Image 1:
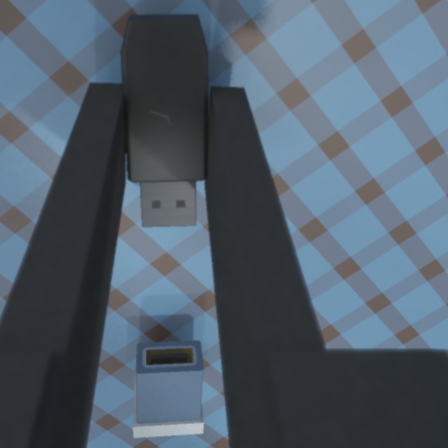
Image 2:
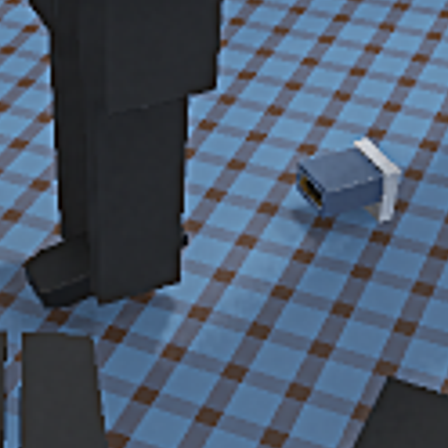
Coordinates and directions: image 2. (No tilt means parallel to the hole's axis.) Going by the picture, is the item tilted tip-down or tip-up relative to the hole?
tip-up
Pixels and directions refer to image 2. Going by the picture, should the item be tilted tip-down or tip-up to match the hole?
tip-down
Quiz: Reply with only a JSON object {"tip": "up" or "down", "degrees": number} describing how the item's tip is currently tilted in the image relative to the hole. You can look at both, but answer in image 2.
{"tip": "up", "degrees": 6}
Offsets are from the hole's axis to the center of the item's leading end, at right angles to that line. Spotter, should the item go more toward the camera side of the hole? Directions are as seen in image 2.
No
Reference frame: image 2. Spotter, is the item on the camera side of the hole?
Yes
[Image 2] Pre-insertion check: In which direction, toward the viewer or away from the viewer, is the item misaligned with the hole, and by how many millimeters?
Toward the viewer, 1.6 mm
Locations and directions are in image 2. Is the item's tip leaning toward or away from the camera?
It's leaning toward the camera.
